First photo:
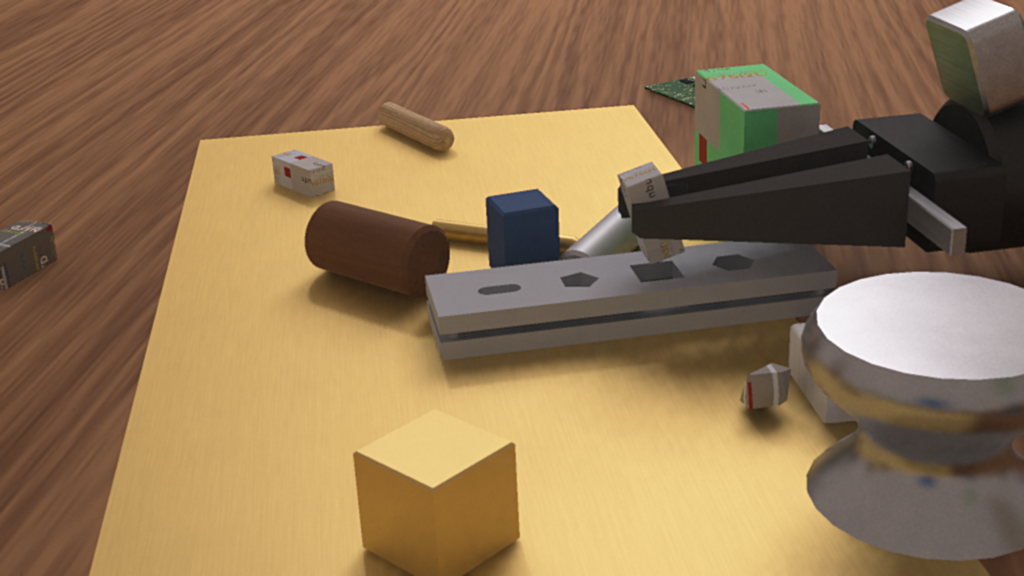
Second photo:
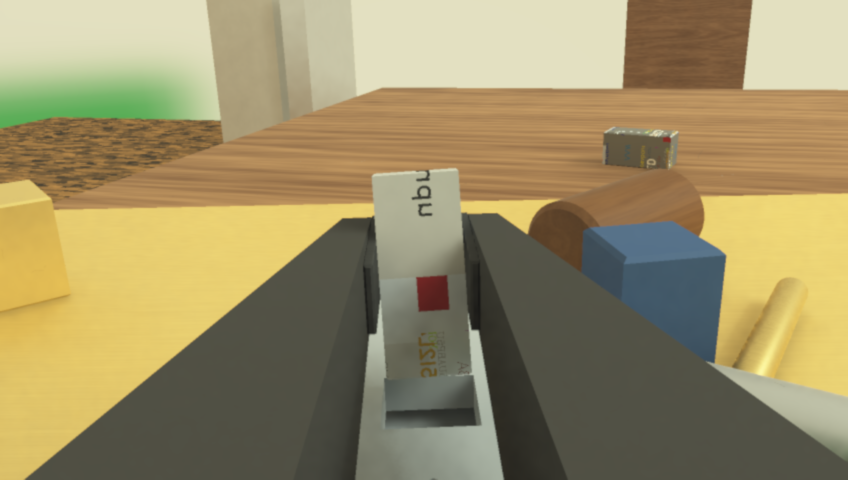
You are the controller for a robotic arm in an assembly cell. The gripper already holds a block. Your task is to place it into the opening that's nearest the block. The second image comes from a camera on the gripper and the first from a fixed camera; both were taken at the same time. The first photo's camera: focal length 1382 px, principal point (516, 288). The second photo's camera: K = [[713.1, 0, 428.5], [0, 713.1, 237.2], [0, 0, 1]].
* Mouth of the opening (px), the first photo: (656, 271)
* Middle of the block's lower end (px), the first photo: (663, 251)
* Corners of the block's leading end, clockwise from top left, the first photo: (642, 250), (674, 238), (684, 252), (651, 264)
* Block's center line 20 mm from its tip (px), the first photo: (649, 208)
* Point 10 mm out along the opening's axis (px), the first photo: (656, 248)
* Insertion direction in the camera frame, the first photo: [0.04, 0.91, 0.40]
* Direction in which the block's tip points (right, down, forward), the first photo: [0.31, 0.83, 0.46]
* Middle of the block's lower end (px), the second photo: (429, 368)
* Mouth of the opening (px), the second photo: (429, 400)
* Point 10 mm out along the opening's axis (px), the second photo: (428, 353)
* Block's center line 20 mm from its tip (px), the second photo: (421, 258)
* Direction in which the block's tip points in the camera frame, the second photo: [0.07, 1.00, 0.04]
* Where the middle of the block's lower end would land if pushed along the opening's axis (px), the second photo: (430, 407)
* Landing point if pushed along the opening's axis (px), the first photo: (663, 270)
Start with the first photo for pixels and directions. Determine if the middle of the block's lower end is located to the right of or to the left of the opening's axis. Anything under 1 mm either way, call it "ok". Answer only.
Right
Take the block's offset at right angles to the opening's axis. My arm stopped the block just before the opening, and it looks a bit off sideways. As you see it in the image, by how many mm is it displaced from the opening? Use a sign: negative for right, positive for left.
-2.5 mm
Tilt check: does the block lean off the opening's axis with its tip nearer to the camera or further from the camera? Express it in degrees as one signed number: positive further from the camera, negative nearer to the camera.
7
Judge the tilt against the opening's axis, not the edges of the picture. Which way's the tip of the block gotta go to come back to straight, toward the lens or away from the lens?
Toward
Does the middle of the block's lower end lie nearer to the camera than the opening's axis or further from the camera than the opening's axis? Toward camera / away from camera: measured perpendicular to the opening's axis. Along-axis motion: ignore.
Further
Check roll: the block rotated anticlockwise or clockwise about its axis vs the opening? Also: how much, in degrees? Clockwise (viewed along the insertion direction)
0 degrees
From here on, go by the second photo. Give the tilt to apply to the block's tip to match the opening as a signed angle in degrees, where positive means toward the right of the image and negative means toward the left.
-2°
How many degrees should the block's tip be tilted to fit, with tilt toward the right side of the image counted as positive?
-2°
